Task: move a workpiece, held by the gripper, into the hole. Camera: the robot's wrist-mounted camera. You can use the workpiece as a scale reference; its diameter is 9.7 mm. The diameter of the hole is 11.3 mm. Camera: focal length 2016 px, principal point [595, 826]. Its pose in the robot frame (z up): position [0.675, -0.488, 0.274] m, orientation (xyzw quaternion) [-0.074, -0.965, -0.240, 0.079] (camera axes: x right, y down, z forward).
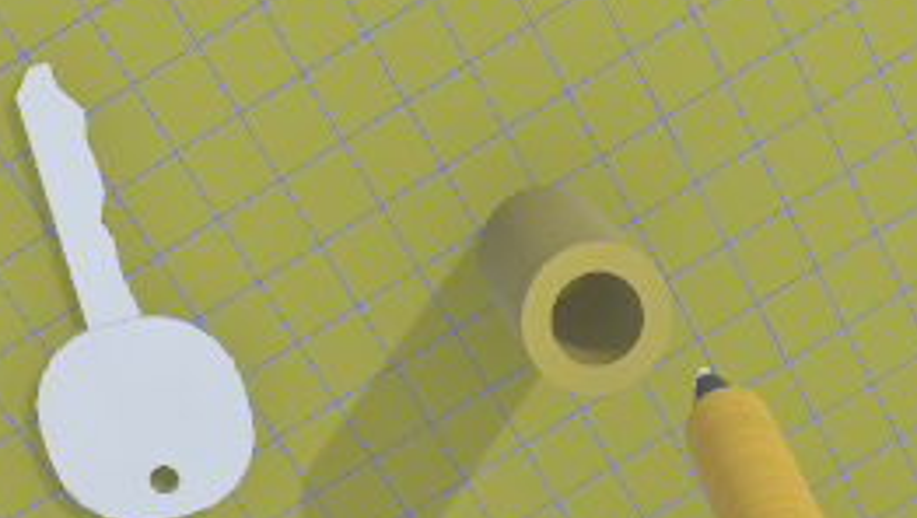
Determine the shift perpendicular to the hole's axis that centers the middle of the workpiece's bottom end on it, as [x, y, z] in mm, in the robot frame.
[10.9, -6.5, 0.0]

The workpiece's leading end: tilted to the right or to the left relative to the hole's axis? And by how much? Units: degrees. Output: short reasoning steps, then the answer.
Leading end at [702, 371]
30 mm back along its center line: [741, 459]
If it were straight, that would be at [769, 443]
The difference has a component of 26.6 px to the left
At about 9.2 px/mm, that's 26.6 / 9.2 = 2.9 mm
Its back end leans asin(2.9 / 30) = 6° that way, so its leading end points to the right
=> 6° right

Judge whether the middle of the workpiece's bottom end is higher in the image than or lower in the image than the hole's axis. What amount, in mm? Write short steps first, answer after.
Leading end at [702, 371], hole at [597, 319]
Gap along the axis ≈ 5.8 mm
Pushed straight in, it lands at [691, 359]
Its miss has a component of 44.1 px toward the bottom of the picture
Scale that way ≈ 8.35 px/mm
Offset = 44.1 / 8.35 = 5.3 mm
=> 5.3 mm lower

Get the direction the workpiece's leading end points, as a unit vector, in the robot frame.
[-0.10, -0.04, -0.99]

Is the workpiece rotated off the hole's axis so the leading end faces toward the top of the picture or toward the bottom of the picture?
Up

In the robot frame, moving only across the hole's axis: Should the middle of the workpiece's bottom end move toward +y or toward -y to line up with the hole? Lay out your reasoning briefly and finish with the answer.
Move to the right ≈ -11.6 mm, along [-0.99, 0.11, 0.00]
Move toward the bottom of the picture ≈ -5.3 mm, along [0.11, 0.99, 0.00]
y: -11.6 × 0.11 + -5.3 × 0.99 = -6.5 mm
=> -y

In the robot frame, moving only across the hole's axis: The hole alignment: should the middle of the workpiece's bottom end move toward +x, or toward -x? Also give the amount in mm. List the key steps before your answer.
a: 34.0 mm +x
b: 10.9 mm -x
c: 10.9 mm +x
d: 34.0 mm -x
Move to the right ≈ -11.6 mm, along [-0.99, 0.11, 0.00]
Move toward the bottom of the picture ≈ -5.3 mm, along [0.11, 0.99, 0.00]
x: -11.6 × -0.99 + -5.3 × 0.11 = 10.9 mm
=> c
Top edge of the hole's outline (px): [597, 271]
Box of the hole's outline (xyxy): [550, 271, 643, 366]
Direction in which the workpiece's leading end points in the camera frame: [-0.09, -0.50, 0.86]
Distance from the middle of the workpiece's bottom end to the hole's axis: 12.7 mm
